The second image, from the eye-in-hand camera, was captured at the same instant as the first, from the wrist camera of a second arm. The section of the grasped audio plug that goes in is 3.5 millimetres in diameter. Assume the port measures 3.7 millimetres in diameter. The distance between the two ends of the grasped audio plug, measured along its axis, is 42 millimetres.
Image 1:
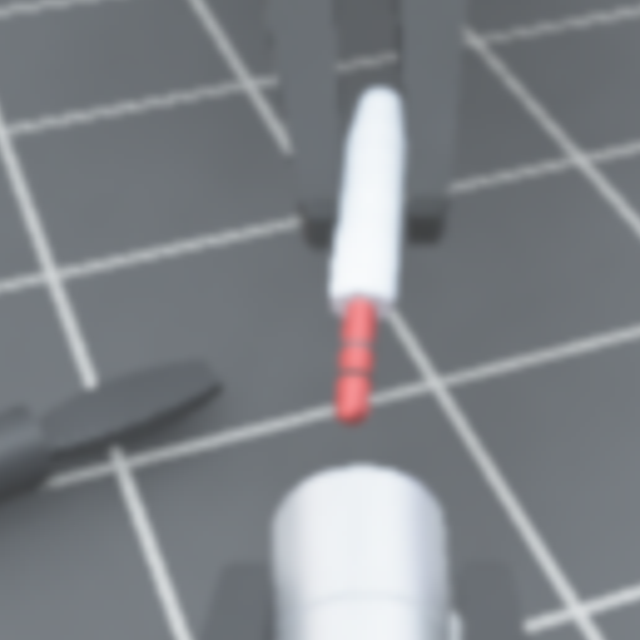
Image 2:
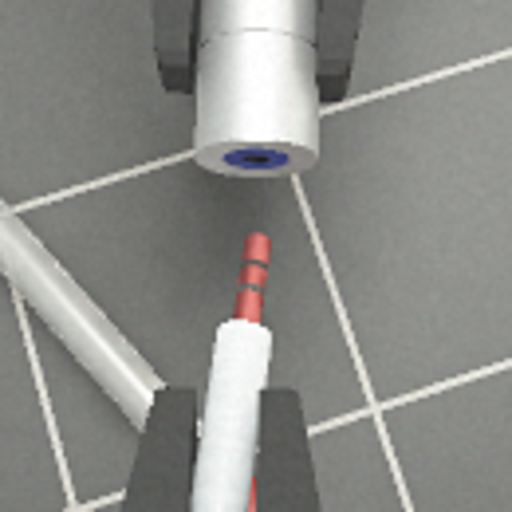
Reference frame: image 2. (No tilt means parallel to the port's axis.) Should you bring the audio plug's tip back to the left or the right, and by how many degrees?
The left, 7°

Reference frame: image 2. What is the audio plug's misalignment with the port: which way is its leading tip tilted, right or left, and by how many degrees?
Right, 7 degrees

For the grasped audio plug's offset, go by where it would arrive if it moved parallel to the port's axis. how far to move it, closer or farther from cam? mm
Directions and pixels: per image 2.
farther, 3.4 mm

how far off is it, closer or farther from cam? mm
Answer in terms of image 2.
closer, 3.4 mm

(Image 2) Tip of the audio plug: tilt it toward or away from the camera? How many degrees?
Toward, 18°
